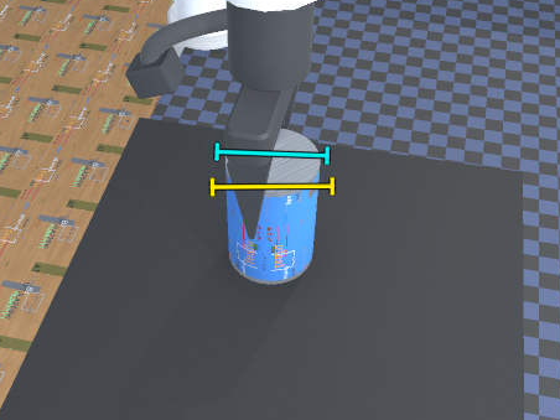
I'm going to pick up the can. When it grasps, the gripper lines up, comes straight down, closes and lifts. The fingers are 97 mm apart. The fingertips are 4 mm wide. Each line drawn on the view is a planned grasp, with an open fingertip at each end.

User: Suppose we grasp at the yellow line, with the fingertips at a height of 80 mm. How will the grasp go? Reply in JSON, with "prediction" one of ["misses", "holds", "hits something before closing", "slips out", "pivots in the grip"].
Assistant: {"prediction": "holds"}
